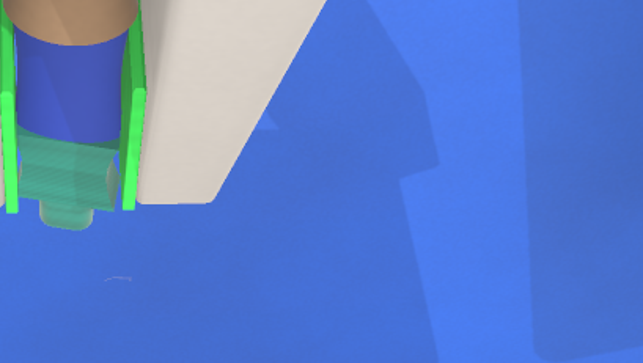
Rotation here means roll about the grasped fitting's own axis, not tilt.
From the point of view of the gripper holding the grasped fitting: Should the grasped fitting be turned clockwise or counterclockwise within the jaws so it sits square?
Counterclockwise
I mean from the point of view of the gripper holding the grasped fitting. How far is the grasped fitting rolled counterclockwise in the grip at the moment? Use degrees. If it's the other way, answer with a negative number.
-12
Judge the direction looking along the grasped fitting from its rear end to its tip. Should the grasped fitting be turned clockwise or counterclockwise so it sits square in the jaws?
Counterclockwise
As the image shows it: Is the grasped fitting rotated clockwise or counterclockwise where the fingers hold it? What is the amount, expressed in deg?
Clockwise, 12 degrees
